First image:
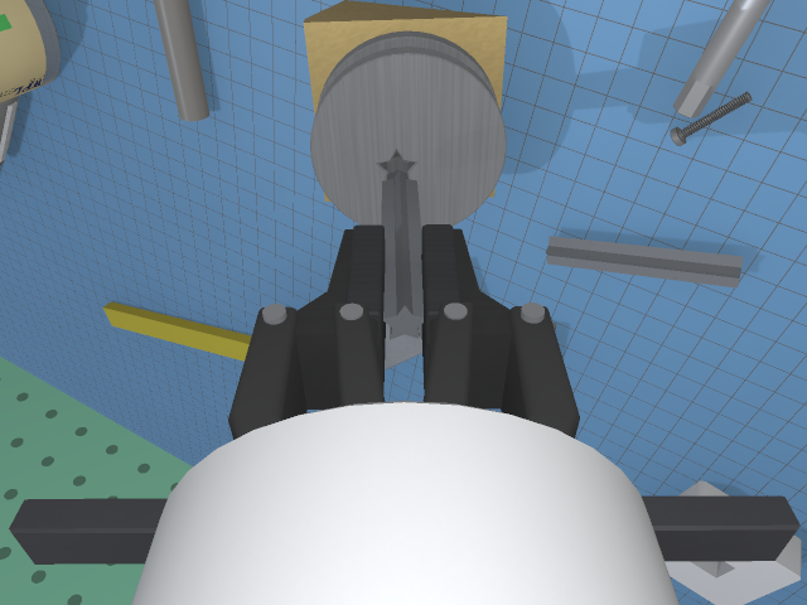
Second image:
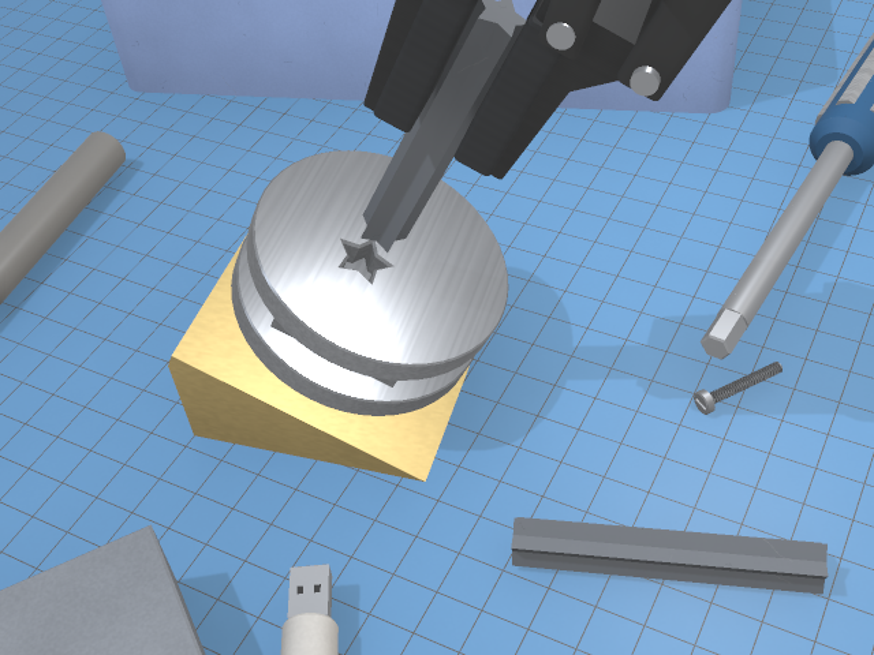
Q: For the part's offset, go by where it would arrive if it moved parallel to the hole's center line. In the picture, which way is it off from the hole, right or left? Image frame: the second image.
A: right
